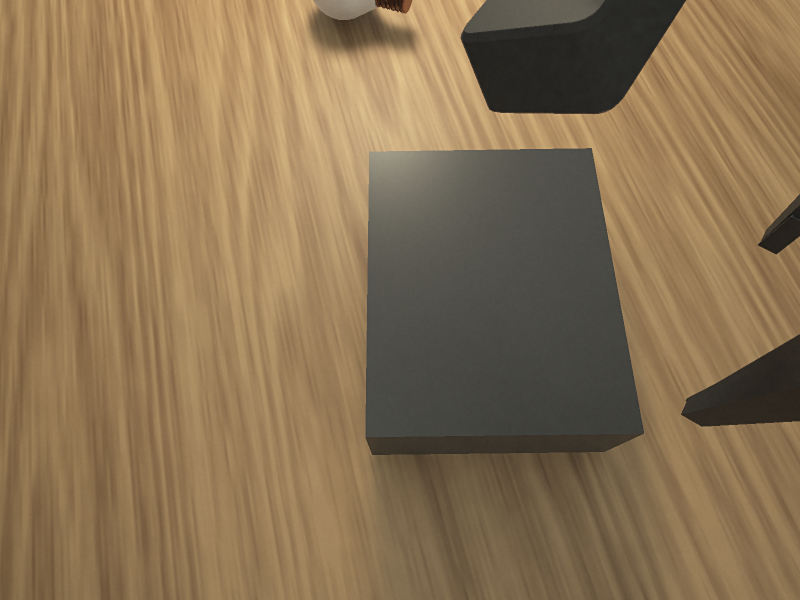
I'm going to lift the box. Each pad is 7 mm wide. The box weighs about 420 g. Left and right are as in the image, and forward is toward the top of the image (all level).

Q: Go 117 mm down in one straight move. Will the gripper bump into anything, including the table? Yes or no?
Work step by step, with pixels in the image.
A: Path of the gripper's tip: (733, 322) to (616, 401)
Height above the table: 174 mm to 57 mm
Nothing is in the way.
Answer: No
